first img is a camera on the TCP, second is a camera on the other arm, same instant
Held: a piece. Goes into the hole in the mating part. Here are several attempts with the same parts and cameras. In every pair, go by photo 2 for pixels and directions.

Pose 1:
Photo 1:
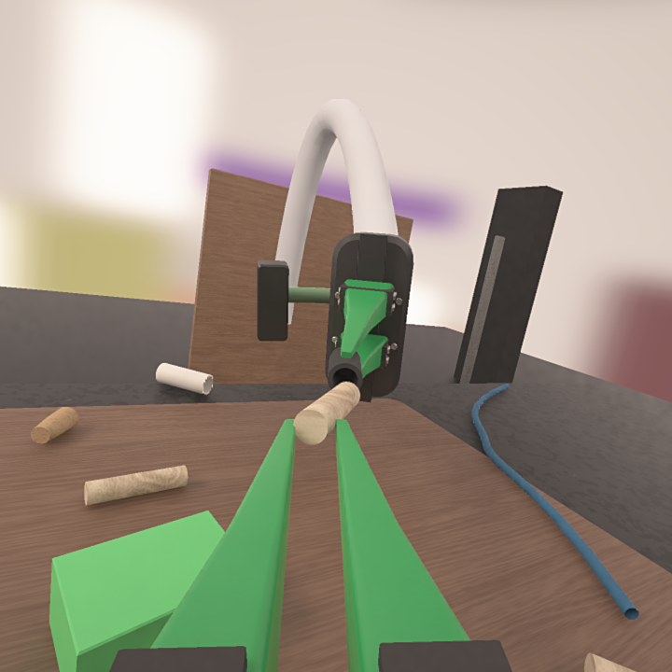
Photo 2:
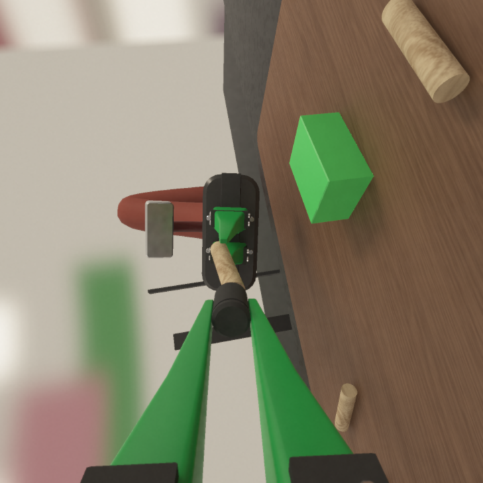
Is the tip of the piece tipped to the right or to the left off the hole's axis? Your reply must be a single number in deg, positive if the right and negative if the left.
11
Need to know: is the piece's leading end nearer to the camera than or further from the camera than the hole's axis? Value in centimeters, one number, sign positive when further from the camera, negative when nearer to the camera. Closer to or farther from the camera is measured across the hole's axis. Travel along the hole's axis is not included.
0.11
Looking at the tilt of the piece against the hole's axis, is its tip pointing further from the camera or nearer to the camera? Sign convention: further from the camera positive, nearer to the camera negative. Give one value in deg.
16
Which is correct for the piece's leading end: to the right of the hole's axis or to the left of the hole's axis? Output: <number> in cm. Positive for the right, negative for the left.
0.22
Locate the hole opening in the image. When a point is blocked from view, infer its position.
[230, 297]
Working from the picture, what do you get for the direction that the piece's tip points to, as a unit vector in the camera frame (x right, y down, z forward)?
[0.24, 0.44, -0.87]
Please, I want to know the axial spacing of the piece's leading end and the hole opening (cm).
1.20 cm

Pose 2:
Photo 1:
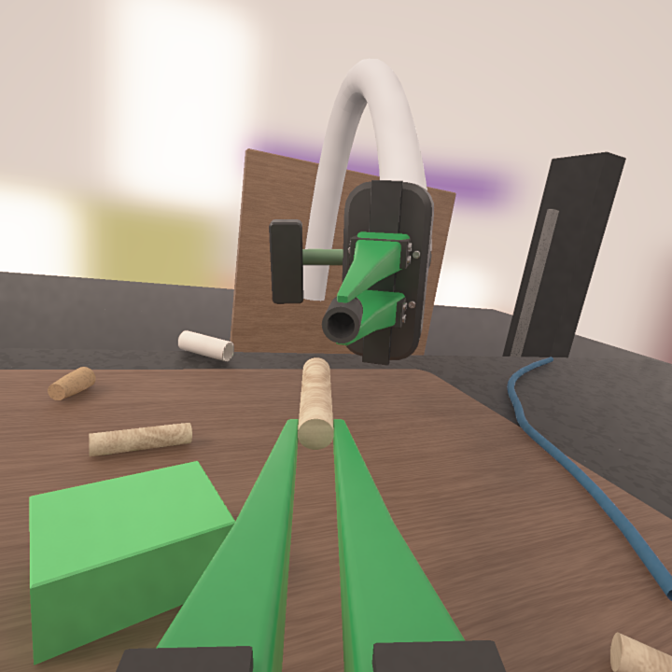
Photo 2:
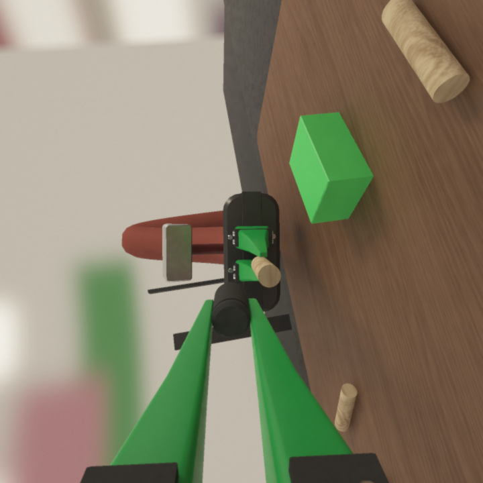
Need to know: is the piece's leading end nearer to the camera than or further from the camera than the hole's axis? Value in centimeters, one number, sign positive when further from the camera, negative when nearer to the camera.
-0.58
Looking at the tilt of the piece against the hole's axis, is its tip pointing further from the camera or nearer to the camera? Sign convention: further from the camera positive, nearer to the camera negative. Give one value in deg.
-9
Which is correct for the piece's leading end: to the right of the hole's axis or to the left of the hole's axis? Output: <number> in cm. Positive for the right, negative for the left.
2.16
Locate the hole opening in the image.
[230, 297]
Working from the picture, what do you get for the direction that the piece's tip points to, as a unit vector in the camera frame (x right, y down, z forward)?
[0.03, 0.04, -1.00]
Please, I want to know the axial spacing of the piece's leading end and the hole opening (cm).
0.39 cm

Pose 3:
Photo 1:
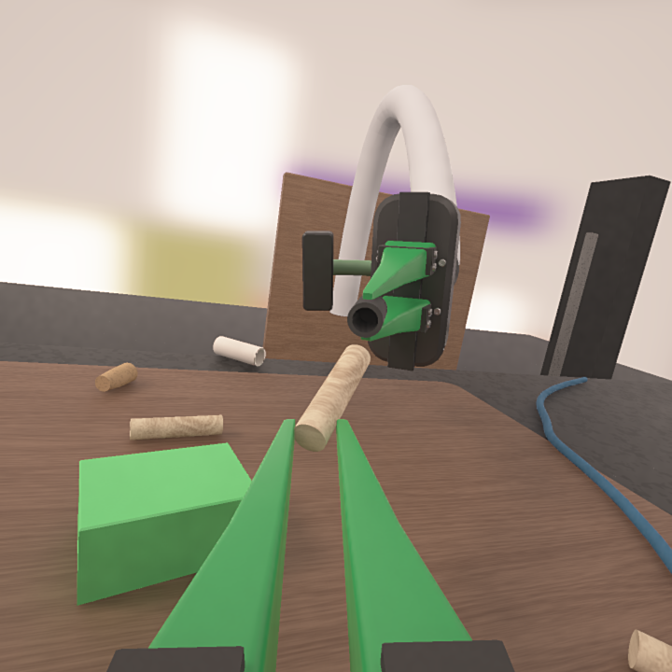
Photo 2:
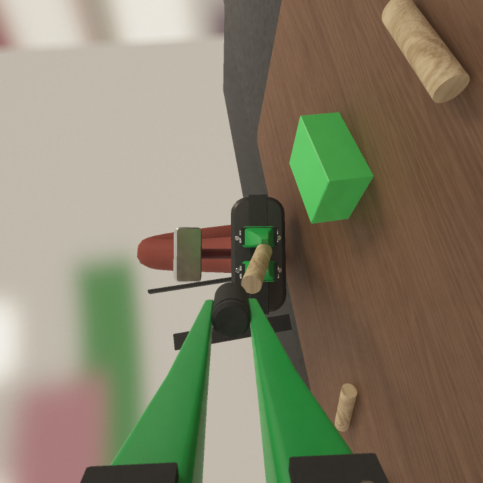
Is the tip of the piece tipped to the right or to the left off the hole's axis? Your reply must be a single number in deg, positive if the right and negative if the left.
-16
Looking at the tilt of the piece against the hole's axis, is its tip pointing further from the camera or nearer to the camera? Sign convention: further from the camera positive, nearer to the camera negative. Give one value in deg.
8
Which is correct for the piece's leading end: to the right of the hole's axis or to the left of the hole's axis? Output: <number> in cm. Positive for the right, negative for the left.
1.17
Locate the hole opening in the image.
[230, 297]
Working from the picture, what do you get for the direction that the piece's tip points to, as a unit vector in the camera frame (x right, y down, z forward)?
[-0.21, 0.35, -0.91]
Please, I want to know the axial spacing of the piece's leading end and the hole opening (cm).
1.78 cm

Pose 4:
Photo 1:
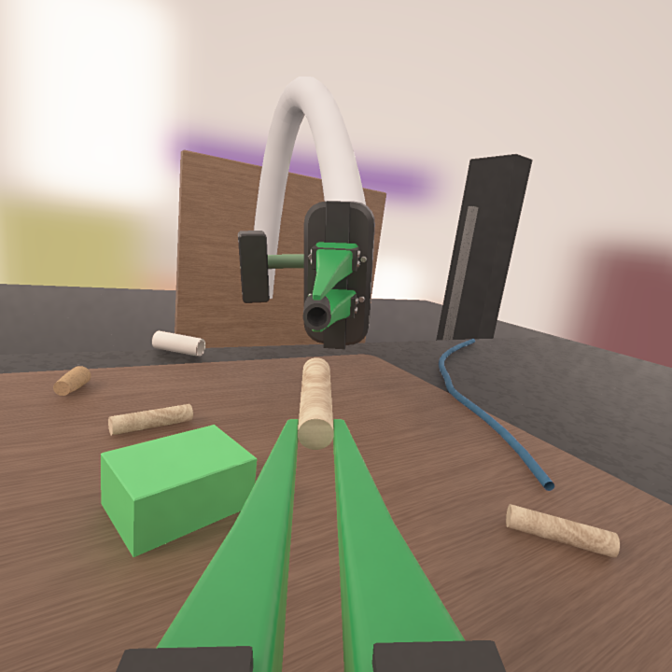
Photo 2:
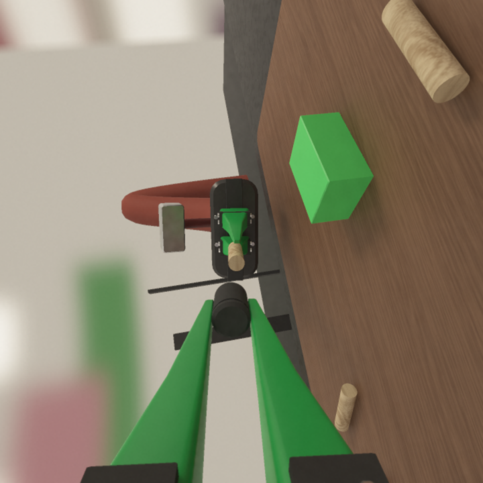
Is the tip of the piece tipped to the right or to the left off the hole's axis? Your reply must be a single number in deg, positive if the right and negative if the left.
0
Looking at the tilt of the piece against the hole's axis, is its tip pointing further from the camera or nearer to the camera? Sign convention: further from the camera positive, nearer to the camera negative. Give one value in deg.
0
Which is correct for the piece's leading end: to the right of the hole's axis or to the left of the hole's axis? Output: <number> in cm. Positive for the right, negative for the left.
0.46
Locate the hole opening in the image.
[230, 297]
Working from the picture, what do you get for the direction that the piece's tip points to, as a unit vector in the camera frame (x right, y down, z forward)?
[0.04, 0.19, -0.98]
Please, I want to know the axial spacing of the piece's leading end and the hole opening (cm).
6.57 cm

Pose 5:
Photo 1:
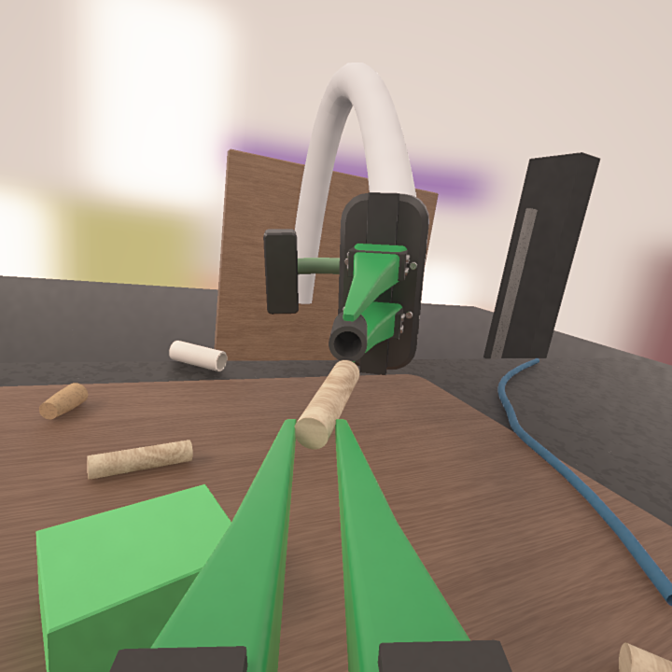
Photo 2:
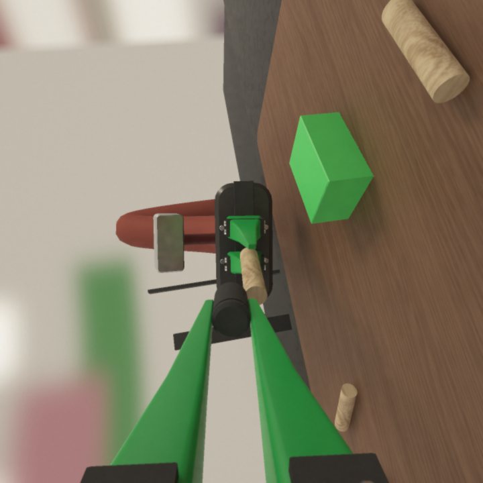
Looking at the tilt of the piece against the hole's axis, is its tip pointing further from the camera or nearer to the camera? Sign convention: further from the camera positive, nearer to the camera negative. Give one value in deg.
10
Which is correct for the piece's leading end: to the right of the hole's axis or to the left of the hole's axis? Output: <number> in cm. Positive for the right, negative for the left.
1.28
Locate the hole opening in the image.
[230, 297]
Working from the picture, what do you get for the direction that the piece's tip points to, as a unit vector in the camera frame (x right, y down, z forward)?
[0.05, 0.37, -0.93]
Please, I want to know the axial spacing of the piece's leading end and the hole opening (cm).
0.12 cm

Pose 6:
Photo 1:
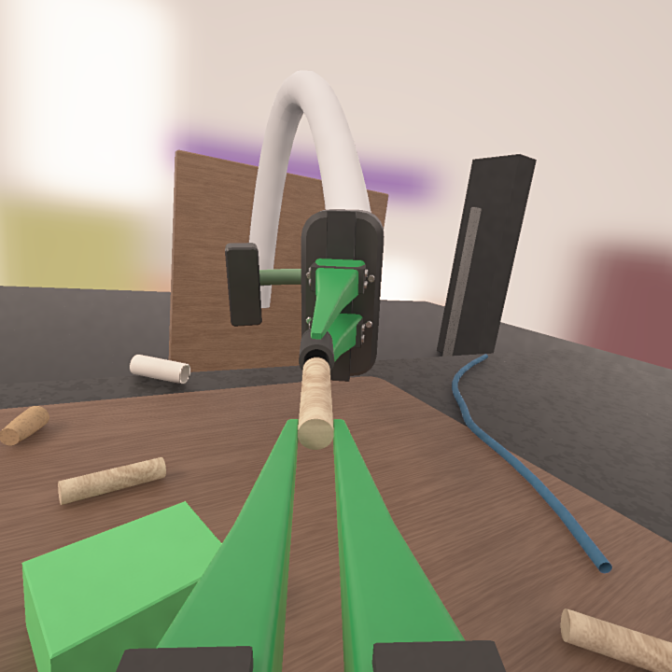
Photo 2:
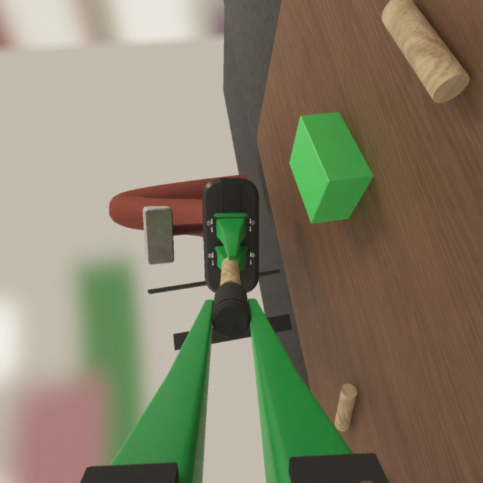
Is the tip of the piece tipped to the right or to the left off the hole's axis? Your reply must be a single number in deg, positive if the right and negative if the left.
0
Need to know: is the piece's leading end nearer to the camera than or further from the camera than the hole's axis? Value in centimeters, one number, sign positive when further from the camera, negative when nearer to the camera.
0.00
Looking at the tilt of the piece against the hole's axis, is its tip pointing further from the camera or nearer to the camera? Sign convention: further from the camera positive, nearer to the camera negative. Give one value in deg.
0
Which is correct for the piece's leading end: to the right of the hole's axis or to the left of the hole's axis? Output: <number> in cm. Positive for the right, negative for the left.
0.00
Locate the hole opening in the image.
[230, 297]
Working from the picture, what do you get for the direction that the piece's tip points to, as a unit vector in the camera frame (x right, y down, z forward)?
[0.04, 0.19, -0.98]
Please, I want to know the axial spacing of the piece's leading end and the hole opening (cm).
1.00 cm
